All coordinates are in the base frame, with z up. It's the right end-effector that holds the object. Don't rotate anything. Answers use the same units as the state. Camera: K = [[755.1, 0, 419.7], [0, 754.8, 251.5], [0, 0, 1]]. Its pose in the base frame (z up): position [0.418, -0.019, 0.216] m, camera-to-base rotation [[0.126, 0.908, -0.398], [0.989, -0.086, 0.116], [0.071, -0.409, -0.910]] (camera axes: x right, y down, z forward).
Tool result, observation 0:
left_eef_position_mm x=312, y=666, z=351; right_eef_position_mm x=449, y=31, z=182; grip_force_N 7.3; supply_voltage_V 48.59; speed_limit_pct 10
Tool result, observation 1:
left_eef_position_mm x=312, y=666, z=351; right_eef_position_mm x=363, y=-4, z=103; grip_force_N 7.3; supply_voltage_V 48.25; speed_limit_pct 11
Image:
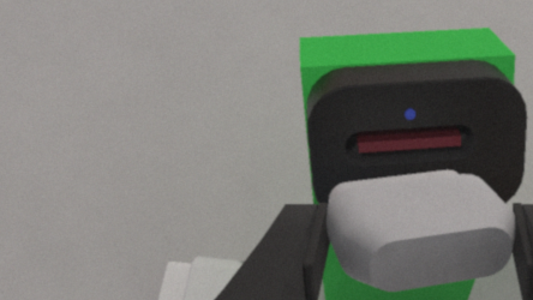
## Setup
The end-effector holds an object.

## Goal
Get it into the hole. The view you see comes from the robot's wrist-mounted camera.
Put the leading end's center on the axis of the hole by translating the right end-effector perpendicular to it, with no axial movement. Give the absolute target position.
x=360, y=0, z=106
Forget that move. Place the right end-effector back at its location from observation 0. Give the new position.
x=449, y=31, z=182
